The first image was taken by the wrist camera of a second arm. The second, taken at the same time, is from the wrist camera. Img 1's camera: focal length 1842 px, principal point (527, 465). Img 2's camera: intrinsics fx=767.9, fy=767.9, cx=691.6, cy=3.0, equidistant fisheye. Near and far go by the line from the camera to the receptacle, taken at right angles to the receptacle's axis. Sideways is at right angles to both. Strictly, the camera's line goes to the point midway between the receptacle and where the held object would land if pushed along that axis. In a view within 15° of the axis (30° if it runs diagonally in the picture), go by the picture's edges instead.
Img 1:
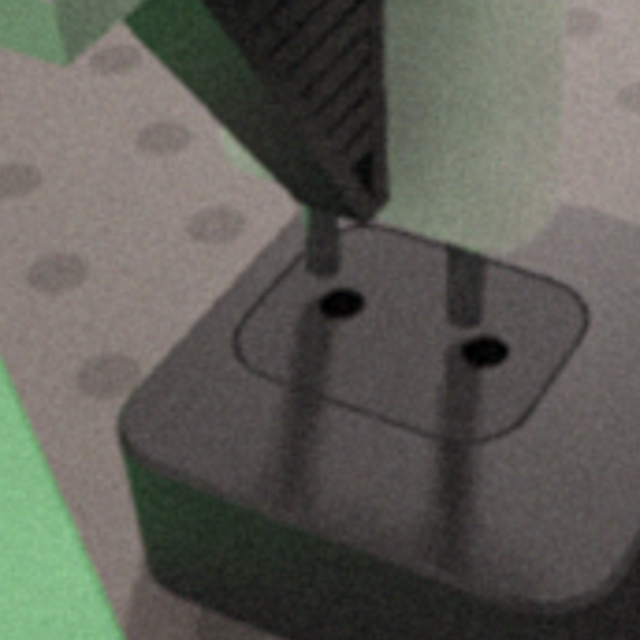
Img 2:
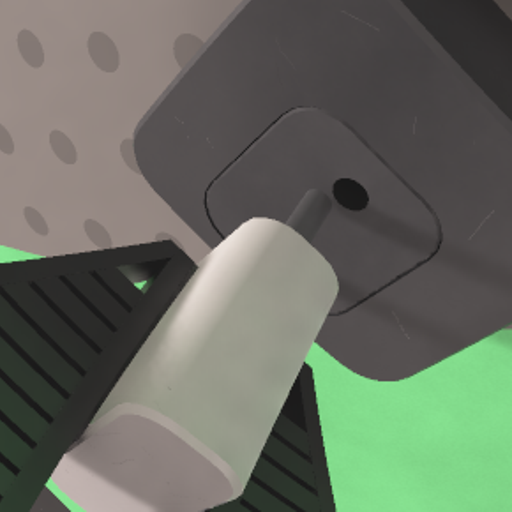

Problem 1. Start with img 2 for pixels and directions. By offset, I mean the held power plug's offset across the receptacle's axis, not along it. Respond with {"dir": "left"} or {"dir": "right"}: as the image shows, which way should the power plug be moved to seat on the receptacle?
{"dir": "right"}
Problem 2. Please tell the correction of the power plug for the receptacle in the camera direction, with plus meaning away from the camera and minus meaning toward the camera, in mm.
-3.2 mm
